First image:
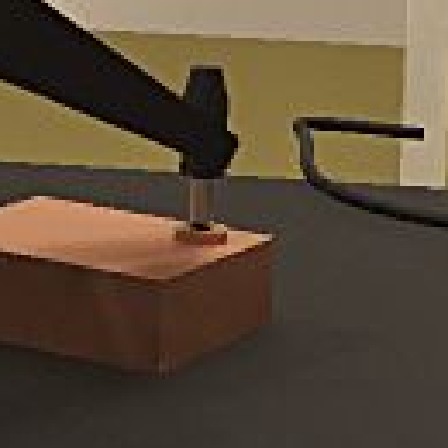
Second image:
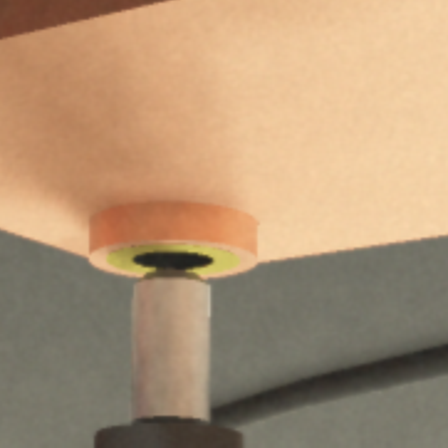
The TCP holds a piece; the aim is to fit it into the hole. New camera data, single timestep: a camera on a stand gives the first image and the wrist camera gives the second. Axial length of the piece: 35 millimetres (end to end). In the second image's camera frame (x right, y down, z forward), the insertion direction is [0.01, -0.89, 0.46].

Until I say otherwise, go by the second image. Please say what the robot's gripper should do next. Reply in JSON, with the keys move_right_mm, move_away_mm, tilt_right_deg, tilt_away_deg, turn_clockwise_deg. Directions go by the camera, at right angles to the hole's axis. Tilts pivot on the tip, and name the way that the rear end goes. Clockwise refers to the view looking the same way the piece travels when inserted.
{"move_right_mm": 0.1, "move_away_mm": 0.0, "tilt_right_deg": 0, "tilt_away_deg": 0, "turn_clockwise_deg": 0}
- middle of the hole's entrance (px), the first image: (200, 227)
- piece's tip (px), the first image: (201, 222)
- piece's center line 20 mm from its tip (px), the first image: (204, 133)
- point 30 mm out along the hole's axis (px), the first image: (205, 93)
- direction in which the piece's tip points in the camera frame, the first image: [-0.03, 1.00, 0.00]
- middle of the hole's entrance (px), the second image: (173, 260)
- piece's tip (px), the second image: (171, 275)
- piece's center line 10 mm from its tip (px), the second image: (169, 420)
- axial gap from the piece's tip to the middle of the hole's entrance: 1 mm
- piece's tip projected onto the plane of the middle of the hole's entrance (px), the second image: (172, 260)
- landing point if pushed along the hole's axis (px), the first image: (201, 227)
